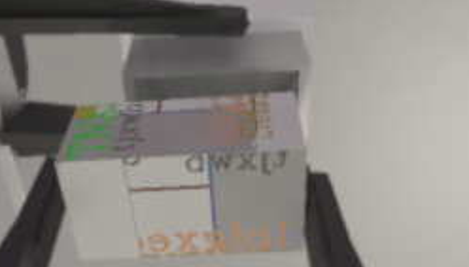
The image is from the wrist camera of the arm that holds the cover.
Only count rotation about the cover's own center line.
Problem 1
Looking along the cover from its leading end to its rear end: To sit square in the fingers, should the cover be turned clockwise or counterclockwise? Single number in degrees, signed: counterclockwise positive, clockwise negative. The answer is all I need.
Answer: 8
